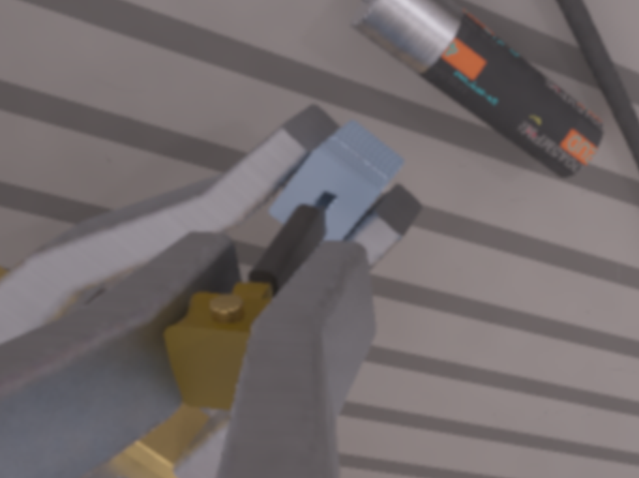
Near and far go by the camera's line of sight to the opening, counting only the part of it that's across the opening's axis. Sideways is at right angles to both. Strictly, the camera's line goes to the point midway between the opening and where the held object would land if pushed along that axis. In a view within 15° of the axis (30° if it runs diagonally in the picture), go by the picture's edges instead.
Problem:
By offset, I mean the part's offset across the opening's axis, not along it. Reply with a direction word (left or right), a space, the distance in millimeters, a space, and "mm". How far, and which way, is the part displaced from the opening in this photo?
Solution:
right 2 mm

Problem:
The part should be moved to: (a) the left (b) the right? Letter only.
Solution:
a

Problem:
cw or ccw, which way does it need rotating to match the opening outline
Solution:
cw

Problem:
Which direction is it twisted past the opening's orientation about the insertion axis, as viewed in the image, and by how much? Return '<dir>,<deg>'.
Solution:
counterclockwise,34

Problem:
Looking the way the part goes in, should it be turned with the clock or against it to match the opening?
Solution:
With it

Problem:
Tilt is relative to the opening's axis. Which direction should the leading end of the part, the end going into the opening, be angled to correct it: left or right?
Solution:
right

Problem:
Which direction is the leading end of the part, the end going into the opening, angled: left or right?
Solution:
left
